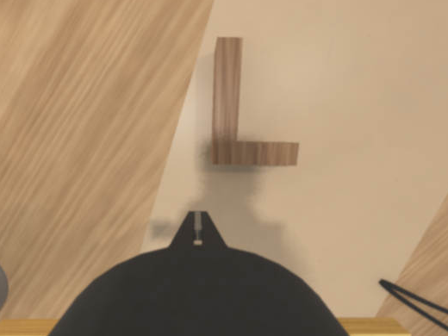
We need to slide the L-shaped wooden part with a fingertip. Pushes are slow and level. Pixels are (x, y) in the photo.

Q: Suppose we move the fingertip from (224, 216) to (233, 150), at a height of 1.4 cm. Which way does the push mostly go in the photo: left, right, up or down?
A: up

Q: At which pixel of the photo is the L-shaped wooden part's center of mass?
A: (238, 123)

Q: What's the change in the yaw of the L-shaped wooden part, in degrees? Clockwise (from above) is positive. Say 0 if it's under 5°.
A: 0
